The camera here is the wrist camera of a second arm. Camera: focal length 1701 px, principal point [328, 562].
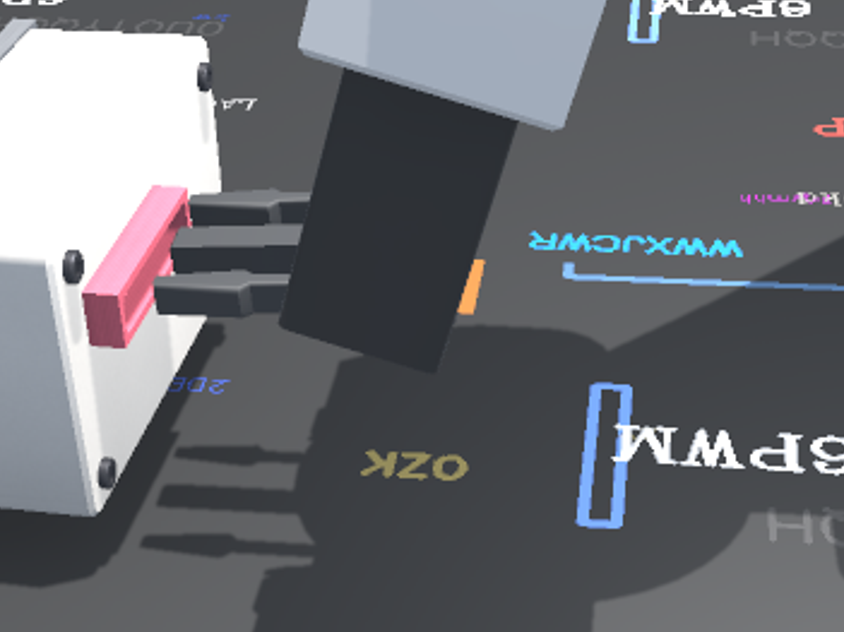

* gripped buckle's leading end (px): [175, 252]
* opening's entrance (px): [157, 264]
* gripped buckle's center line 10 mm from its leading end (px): [242, 251]
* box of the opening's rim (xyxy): [122, 199, 189, 335]
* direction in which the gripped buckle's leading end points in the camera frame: [-0.98, -0.02, 0.18]
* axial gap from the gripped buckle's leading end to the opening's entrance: 3.2 mm
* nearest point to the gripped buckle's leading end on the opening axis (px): [178, 266]
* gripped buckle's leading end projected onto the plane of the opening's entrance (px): [154, 251]

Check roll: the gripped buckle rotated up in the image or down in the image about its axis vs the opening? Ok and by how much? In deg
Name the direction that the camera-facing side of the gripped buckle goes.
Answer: 2° down

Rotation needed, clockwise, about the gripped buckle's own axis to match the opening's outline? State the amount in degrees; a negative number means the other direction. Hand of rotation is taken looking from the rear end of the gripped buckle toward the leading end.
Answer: 2

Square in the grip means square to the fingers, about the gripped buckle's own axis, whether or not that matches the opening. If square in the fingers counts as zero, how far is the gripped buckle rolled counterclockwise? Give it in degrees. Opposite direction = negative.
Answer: 9

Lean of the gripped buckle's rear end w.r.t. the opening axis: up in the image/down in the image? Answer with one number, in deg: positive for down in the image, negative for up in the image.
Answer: -5

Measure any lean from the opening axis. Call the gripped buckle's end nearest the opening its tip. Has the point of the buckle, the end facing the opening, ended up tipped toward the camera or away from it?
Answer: Toward the camera

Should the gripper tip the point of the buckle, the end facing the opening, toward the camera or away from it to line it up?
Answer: Away from it
